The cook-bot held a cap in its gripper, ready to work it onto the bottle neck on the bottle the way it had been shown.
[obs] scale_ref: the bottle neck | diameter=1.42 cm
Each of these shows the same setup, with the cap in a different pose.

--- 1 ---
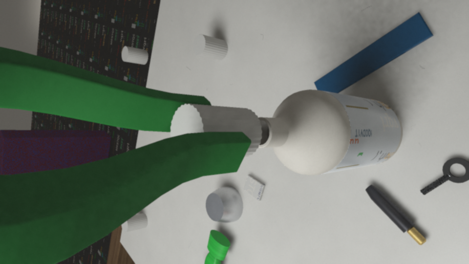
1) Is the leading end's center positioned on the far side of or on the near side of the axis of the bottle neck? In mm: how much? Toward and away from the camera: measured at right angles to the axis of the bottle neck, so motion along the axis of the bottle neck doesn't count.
0.0 mm
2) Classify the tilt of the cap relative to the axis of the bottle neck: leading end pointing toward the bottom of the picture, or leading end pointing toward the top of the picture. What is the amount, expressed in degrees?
0 degrees
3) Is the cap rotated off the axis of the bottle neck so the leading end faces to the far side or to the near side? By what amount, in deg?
0 degrees
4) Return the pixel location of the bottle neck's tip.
(259, 132)
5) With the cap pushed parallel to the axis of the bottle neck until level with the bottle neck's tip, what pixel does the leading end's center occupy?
(259, 132)
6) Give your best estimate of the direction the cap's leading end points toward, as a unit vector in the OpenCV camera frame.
[0.72, 0.00, 0.69]

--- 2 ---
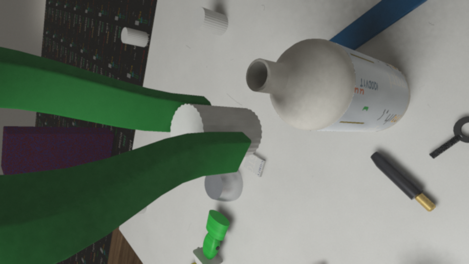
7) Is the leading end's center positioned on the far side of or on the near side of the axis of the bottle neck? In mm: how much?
far side, 2.7 mm
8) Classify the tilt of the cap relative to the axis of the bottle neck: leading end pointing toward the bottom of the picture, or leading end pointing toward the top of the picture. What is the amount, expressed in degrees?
0 degrees
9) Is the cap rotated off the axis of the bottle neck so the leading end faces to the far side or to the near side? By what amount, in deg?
far side, 1 degree
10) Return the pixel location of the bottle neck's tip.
(257, 75)
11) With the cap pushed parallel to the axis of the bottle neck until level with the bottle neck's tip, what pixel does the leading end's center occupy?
(247, 132)
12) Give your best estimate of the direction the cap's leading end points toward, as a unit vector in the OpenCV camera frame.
[0.72, 0.00, 0.69]

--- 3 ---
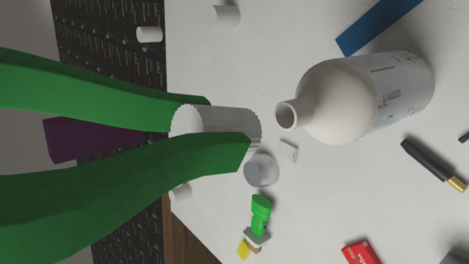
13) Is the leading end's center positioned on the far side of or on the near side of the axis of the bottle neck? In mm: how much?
far side, 5.1 mm
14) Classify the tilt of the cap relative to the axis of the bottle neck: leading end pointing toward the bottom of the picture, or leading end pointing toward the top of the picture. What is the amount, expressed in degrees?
down, 11 degrees
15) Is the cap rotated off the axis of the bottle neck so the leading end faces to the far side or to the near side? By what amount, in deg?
far side, 8 degrees
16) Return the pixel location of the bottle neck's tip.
(284, 116)
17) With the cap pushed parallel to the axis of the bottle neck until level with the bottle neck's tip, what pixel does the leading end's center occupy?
(278, 122)
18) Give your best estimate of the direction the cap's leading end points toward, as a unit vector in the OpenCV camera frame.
[0.72, 0.00, 0.69]

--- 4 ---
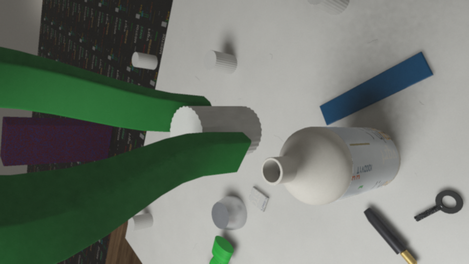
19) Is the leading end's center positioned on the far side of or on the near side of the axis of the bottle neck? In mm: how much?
near side, 8.4 mm
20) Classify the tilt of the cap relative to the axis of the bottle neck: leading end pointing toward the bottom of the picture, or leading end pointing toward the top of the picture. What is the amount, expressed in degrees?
up, 3 degrees
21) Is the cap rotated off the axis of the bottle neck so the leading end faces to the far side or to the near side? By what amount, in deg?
near side, 1 degree
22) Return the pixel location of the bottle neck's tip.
(271, 171)
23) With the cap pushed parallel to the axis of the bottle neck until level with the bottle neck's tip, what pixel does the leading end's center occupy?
(281, 130)
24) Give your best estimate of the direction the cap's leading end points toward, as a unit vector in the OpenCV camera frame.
[0.73, -0.06, 0.69]

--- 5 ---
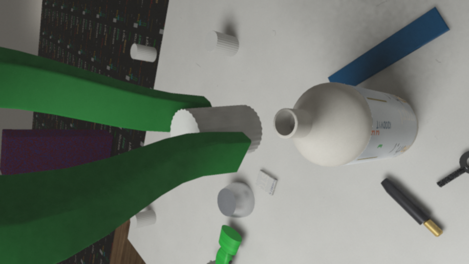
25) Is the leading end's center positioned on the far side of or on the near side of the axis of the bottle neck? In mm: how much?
far side, 5.7 mm
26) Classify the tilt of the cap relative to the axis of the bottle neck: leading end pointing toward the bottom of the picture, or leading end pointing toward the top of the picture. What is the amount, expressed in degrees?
up, 6 degrees
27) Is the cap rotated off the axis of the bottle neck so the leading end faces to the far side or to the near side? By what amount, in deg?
near side, 3 degrees
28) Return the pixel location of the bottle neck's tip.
(284, 123)
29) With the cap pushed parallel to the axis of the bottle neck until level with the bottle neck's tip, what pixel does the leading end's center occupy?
(275, 129)
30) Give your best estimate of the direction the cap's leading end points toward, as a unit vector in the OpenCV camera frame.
[0.76, -0.11, 0.64]

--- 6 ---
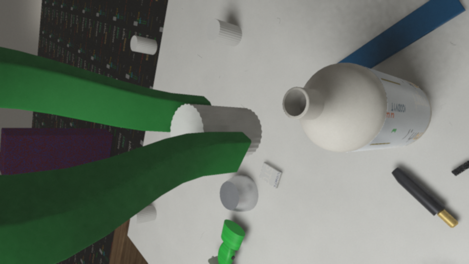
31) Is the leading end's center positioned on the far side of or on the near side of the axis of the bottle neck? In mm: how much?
far side, 14.5 mm
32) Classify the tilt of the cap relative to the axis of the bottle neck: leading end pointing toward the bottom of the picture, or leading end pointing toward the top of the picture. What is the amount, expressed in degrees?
0 degrees
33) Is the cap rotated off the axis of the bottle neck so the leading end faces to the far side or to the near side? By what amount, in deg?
0 degrees
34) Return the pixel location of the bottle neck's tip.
(295, 103)
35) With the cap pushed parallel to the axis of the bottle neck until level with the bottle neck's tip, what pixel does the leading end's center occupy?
(267, 132)
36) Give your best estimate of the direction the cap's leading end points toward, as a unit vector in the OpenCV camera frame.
[0.72, 0.00, 0.69]

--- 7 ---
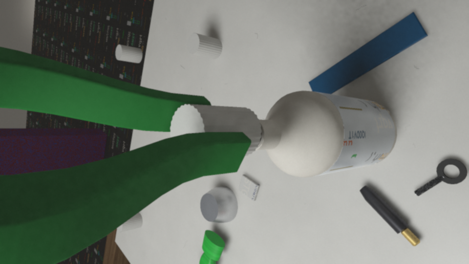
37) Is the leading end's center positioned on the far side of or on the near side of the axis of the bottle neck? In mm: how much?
near side, 0.4 mm
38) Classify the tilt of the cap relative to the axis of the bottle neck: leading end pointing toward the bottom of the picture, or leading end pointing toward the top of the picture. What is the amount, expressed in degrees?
up, 1 degree
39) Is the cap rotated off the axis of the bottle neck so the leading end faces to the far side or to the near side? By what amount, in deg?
far side, 1 degree
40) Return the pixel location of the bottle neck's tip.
(251, 134)
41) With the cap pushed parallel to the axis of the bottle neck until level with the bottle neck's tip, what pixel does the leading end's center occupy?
(252, 131)
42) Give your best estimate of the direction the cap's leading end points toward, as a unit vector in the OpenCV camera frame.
[0.70, -0.02, 0.71]

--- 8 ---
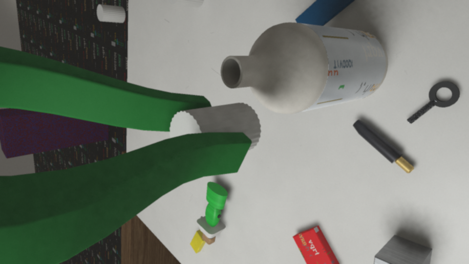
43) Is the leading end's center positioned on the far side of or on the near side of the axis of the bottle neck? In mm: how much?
near side, 2.9 mm
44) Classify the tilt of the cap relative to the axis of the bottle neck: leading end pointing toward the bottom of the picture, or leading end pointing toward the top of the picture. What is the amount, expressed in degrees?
0 degrees
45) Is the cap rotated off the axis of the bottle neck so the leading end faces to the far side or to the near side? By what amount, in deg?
0 degrees
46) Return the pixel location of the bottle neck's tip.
(230, 72)
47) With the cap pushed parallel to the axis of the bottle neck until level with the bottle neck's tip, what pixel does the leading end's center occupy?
(242, 126)
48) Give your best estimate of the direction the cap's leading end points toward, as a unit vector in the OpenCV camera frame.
[0.72, -0.17, 0.68]
